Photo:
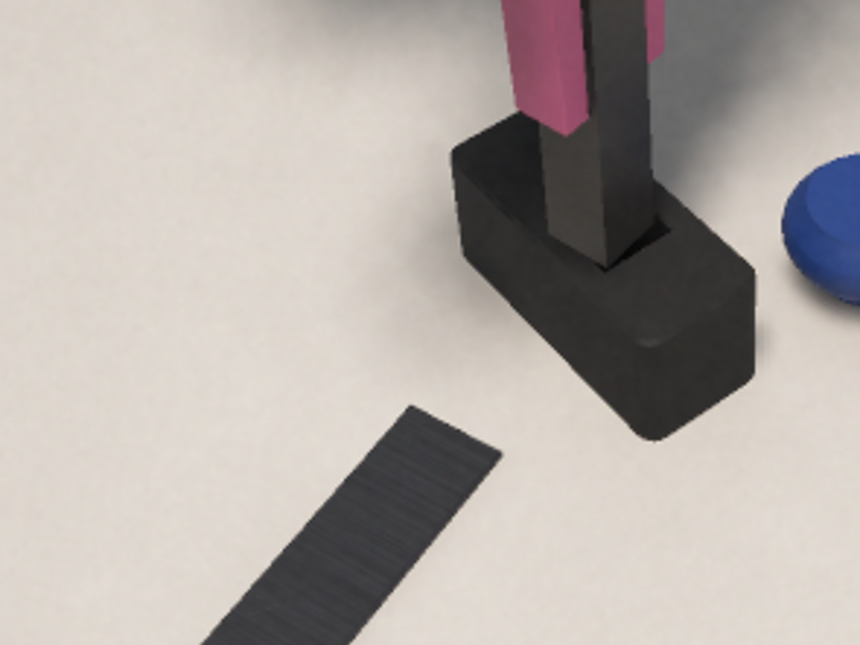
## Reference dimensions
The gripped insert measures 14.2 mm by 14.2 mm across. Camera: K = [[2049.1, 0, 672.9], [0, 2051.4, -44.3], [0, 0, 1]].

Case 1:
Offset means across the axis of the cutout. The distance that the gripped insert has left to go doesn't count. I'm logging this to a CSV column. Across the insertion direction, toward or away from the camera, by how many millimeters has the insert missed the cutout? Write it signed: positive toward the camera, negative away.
4.4
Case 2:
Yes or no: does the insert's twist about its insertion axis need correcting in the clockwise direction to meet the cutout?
Yes
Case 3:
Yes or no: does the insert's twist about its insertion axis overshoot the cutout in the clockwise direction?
No
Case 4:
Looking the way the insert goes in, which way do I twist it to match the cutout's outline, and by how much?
Clockwise, 13°
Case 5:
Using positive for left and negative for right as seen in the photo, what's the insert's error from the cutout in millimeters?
+2.2 mm
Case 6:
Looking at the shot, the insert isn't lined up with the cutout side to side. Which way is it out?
Left
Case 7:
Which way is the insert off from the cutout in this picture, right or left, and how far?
Left, 2.2 mm
